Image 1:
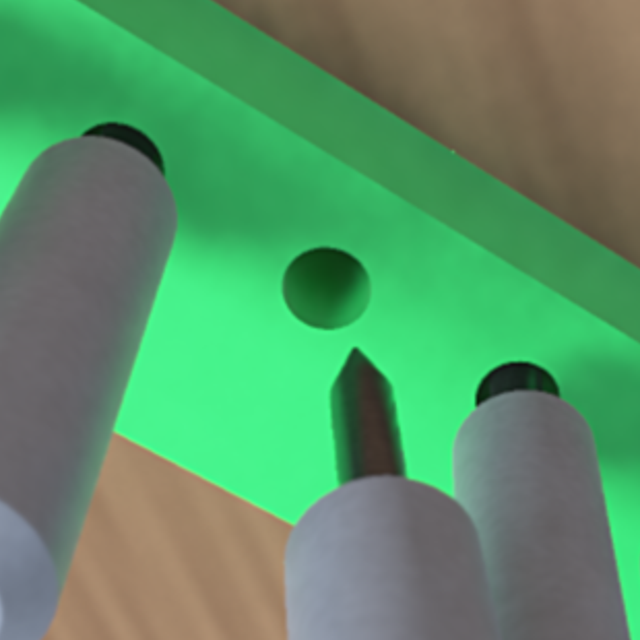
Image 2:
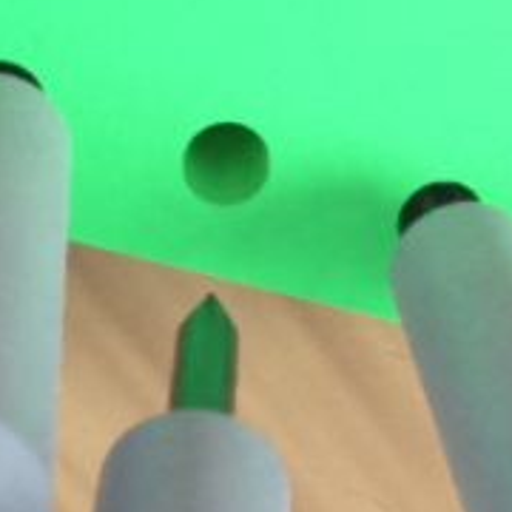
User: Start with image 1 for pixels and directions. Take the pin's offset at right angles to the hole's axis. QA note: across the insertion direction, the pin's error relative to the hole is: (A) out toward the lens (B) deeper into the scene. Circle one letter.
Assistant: A
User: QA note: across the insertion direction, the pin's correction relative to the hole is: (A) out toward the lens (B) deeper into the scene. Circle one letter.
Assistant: B
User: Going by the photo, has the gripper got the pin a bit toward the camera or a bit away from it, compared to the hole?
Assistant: A bit toward the camera, 3 mm.
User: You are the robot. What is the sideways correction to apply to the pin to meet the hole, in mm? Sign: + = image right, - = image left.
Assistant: -2 mm
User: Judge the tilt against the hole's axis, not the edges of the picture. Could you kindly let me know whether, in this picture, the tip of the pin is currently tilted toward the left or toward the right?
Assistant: The tip is tilted toward the left.
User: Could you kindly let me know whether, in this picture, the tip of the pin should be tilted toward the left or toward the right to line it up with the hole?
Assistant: The tip should be tilted toward the right.
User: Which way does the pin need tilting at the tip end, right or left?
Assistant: Right
